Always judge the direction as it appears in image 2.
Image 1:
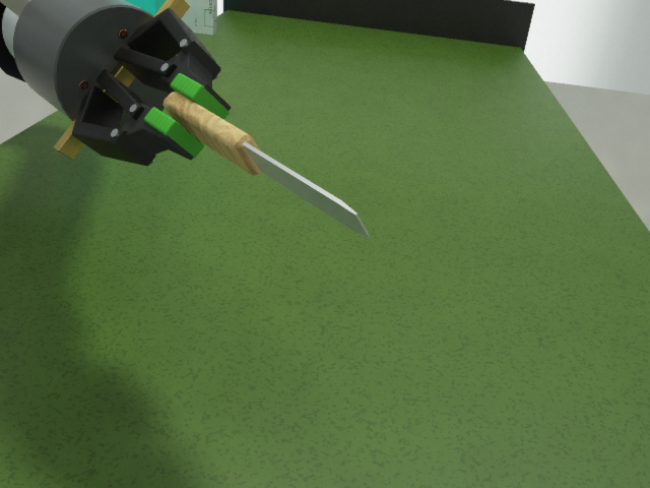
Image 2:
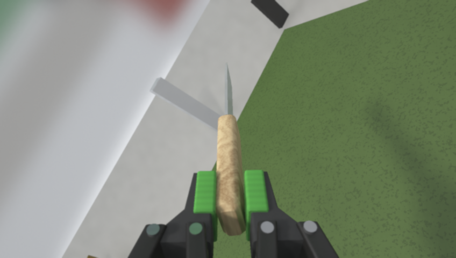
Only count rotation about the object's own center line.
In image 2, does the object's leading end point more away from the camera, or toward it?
Away

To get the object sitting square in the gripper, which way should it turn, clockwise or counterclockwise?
Clockwise
